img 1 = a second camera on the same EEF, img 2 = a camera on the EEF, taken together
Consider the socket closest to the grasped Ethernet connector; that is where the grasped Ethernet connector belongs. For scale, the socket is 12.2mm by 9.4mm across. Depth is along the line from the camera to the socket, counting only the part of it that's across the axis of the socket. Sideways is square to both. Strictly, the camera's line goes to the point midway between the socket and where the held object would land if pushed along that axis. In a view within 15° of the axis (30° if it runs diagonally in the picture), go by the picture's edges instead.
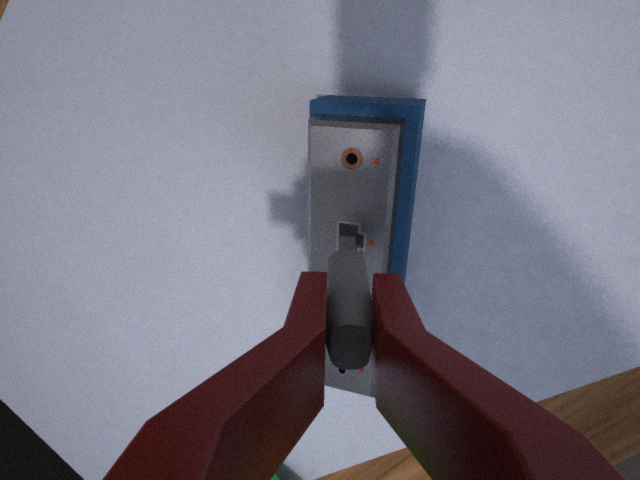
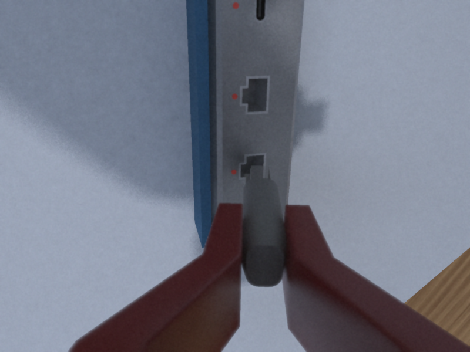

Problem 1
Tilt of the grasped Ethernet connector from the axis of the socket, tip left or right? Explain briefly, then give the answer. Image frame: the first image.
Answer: Tip at [344, 251]
50 mm back along its center line: [350, 346]
If it were straight, that would be at [292, 339]
The difference has a component of 52.7 px right
At about 4.27 px/mm, that's 52.7 / 4.27 = 12.3 mm
Its rear end leans asin(12.3 / 50) = 14° that way, so its tip points left
So: left
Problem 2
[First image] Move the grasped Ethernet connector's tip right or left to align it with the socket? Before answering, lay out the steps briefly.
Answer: Tip at [344, 251], socket at [348, 239]
Gap along the axis ≈ 9.7 mm
Pushed straight in, it lands at [351, 240]
Its miss has a component of 3.3 px right
Scale that way ≈ 2.73 px/mm
Offset = 3.3 / 2.73 = 1.2 mm
So: left
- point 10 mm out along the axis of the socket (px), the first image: [341, 250]
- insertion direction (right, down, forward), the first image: [0.30, -0.39, 0.87]
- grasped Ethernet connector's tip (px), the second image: [259, 179]
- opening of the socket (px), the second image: [254, 169]
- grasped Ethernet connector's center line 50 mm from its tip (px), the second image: [264, 265]
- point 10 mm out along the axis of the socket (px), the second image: [262, 180]
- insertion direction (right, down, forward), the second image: [-0.25, -0.40, 0.88]
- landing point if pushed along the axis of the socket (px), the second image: [251, 169]
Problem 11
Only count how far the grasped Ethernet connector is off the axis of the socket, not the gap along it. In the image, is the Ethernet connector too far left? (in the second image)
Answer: Yes
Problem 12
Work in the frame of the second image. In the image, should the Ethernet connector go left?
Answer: No
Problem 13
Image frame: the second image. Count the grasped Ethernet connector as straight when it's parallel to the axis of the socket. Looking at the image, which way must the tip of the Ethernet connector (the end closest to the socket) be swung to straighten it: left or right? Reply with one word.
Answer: left
